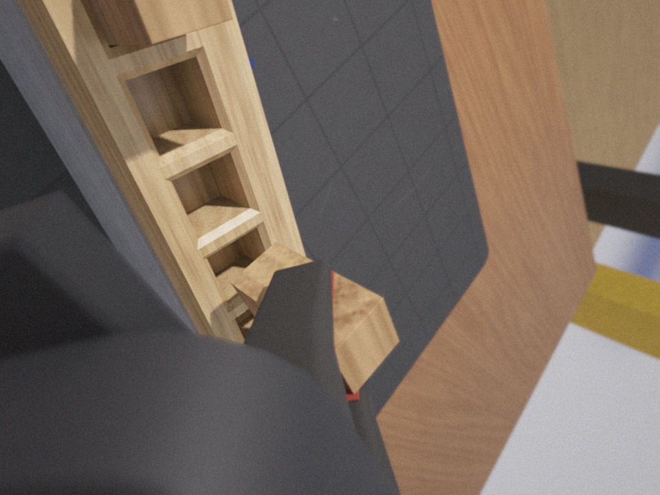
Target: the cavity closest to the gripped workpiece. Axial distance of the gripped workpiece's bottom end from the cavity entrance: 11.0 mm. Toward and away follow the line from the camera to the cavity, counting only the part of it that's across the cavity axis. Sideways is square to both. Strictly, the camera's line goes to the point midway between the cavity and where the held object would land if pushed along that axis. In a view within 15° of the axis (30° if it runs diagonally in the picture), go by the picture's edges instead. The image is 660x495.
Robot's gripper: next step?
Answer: Turn the gripped workpiece 10° clockwise, as seen from its tail end. Then slide it straight in.
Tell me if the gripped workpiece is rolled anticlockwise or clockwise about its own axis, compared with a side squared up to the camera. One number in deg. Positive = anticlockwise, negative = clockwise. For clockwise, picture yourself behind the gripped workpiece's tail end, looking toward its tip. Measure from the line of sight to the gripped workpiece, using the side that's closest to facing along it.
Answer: -18
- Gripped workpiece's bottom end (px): (266, 281)
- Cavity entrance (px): (245, 267)
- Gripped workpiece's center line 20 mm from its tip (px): (311, 310)
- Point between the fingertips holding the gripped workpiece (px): (320, 301)
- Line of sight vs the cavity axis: 39°
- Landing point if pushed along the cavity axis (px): (245, 267)
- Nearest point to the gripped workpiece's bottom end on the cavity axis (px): (266, 281)
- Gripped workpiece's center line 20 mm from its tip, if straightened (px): (310, 310)
